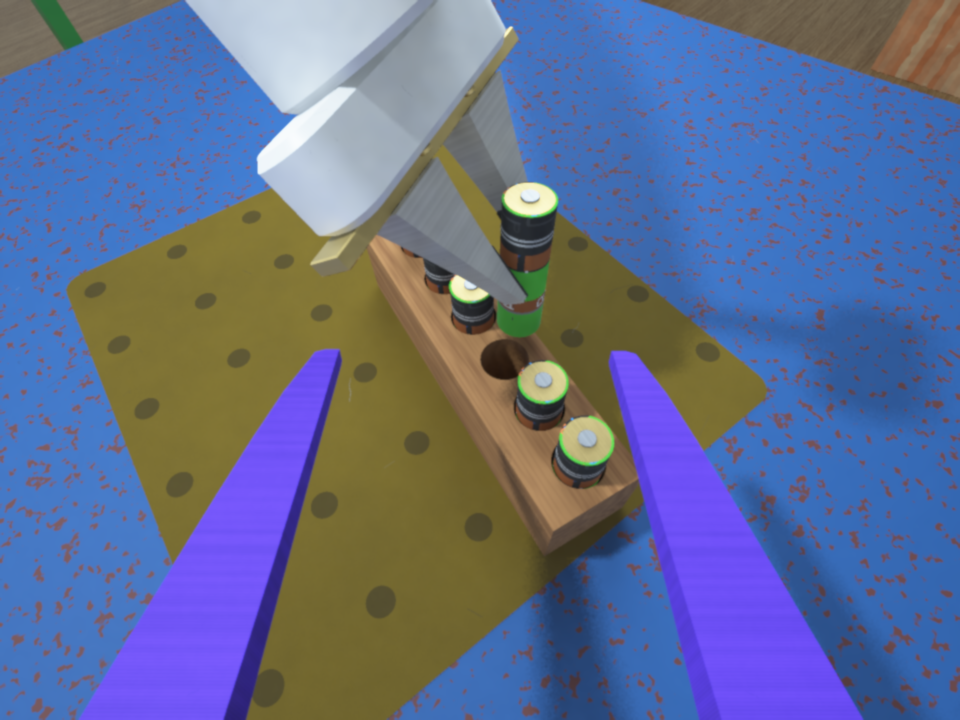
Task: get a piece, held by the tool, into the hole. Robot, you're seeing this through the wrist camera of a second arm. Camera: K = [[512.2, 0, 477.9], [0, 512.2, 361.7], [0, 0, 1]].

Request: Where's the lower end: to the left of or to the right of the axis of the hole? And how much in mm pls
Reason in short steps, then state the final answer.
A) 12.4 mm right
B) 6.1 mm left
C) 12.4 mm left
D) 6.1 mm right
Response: Lower end at (518, 320), hole at (504, 359)
Gap along the axis ≈ 10.3 mm
Pushed straight in, it lands at (517, 333)
Its miss has a component of 12.4 px to the right
Scale that way ≈ 2.04 px/mm
Offset = 12.4 / 2.04 = 6.1 mm
Final answer: D

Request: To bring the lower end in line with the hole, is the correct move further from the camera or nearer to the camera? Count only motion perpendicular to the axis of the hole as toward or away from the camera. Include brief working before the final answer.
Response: Lower end at (518, 320), hole at (504, 359)
Gap along the axis ≈ 10.3 mm
Pushed straight in, it lands at (517, 333)
Its miss has a component of 26.4 px further from the camera
Scale that way ≈ 1.69 px/mm
Offset = 26.4 / 1.69 = 15.6 mm
Final answer: nearer

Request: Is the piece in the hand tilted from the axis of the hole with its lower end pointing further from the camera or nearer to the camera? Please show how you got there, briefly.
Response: If it were straight, the piece would be seen about 37° from end-on
It's seen about 41° from end-on
Its tail end leans 41 - 37 = 4° further from the camera, so its lower end points nearer to the camera
Final answer: nearer

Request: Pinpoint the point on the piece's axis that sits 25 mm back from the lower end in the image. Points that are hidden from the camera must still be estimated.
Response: (522, 284)

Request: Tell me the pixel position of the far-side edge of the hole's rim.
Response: (505, 339)

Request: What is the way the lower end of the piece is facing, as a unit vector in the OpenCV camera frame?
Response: [0.00, 0.59, 0.81]

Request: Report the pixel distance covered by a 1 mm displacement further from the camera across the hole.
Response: 1.7

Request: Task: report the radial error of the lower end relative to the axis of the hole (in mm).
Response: 16.8
